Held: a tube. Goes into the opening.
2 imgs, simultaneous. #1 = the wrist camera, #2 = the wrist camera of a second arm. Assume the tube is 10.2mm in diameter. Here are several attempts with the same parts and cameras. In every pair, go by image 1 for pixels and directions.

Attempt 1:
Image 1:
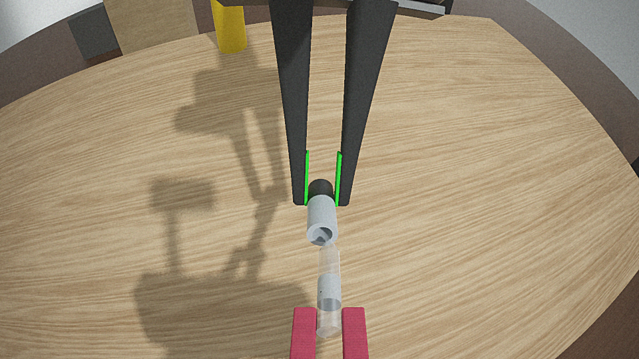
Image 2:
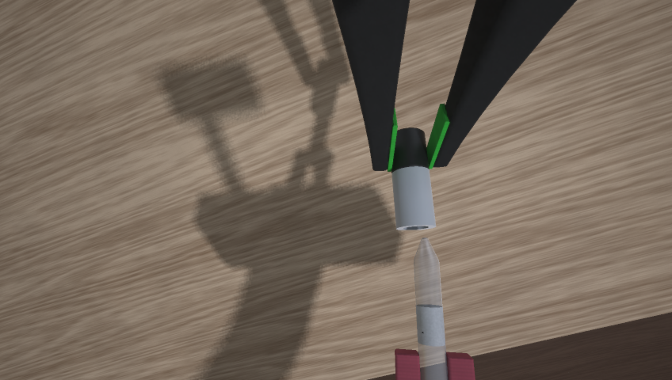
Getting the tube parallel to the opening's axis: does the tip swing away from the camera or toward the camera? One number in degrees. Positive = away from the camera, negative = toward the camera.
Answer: 0
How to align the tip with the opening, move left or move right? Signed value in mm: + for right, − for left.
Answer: -3.2
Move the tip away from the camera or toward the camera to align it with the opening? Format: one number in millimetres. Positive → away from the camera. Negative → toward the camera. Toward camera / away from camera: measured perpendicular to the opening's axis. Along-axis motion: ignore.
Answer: -0.2
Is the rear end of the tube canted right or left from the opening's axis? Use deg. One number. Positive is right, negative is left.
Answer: -3
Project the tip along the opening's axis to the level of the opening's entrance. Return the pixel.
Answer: [328, 234]
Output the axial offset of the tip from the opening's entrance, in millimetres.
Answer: 4.6 mm

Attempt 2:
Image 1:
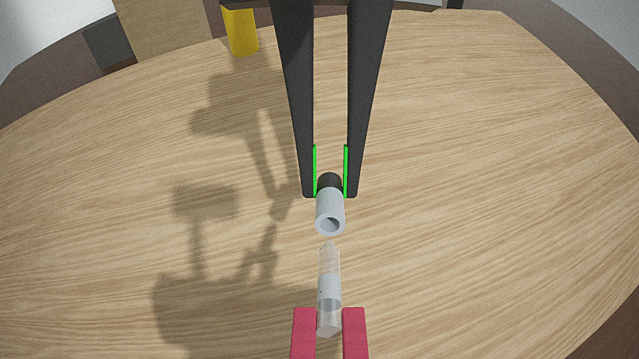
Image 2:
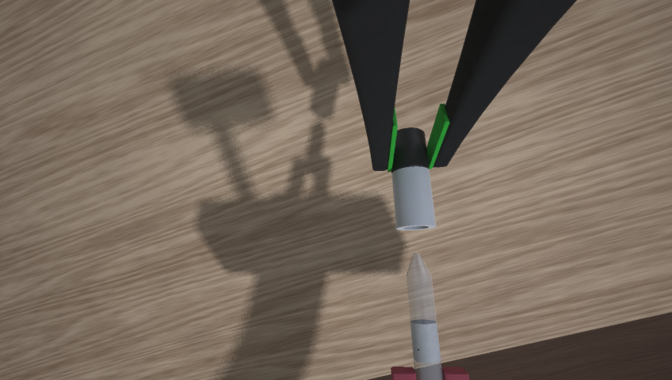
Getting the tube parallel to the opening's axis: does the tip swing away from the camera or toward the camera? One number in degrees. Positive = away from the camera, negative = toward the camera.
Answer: 0
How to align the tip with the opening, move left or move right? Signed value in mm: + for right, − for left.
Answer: 0.6
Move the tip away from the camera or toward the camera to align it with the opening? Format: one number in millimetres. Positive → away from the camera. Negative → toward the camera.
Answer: -1.6
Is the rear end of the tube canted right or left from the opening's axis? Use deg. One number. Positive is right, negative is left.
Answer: 0
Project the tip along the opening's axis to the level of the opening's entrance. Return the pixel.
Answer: [328, 227]
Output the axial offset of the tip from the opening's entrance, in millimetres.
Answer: 10.7 mm

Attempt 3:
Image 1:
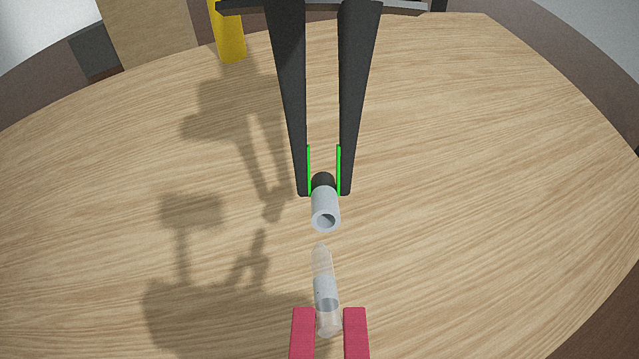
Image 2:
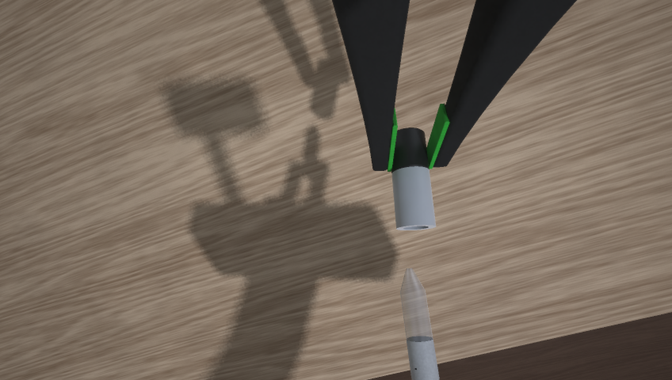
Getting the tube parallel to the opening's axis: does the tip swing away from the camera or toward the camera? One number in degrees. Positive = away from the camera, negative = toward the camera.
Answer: -1
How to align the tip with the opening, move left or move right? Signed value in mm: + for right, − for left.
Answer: 4.3
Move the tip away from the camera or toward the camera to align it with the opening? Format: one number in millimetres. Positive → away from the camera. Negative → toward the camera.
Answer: -1.0
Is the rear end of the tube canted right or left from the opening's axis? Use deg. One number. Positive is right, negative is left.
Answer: 3
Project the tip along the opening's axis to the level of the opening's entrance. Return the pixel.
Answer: [318, 223]
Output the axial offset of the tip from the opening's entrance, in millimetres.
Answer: 16.7 mm

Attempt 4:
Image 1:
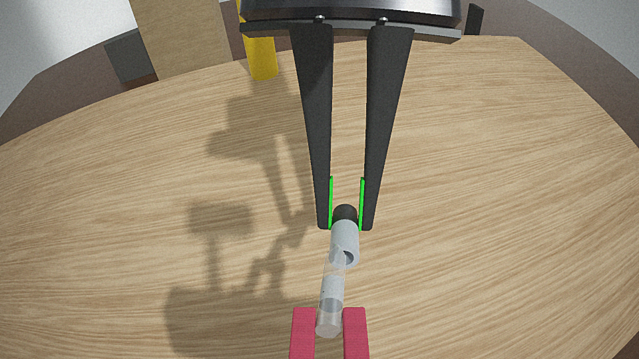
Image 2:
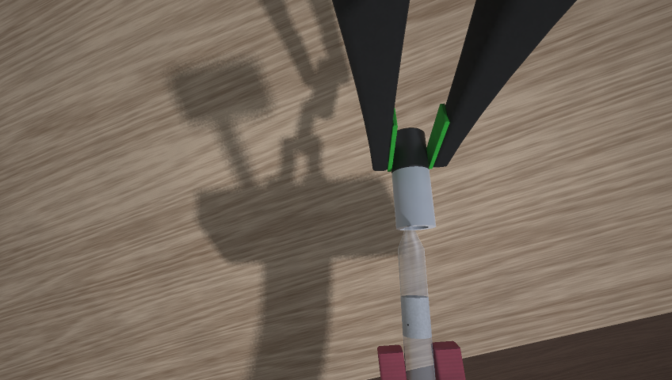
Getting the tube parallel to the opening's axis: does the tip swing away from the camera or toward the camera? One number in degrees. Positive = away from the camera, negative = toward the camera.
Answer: 0
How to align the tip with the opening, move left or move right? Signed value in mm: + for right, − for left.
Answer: 4.1
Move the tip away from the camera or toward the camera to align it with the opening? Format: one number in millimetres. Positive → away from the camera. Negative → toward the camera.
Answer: 8.7
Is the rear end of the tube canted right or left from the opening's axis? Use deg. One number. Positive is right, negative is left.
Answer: -1
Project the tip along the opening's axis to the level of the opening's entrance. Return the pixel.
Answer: [336, 245]
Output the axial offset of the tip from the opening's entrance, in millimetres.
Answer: 0.2 mm
